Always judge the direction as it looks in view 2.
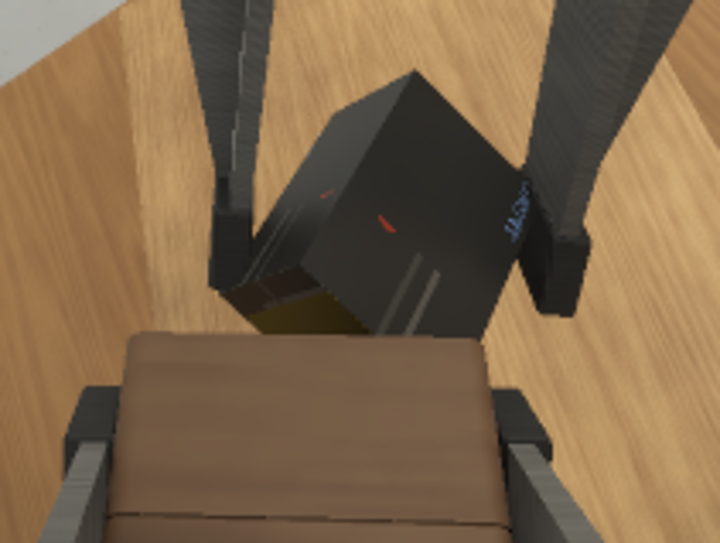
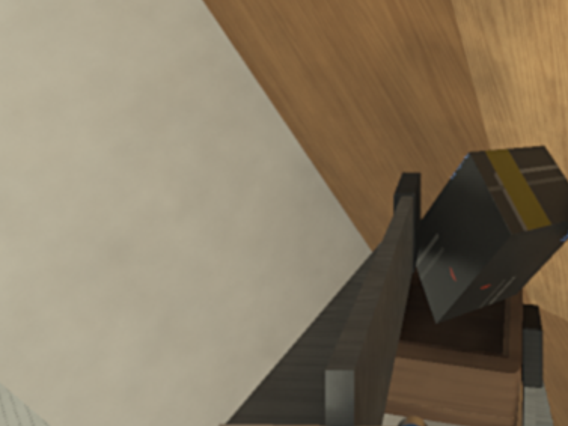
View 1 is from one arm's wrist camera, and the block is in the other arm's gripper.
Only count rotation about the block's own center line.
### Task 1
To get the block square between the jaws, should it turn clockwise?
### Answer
yes
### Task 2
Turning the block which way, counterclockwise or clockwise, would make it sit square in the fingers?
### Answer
clockwise
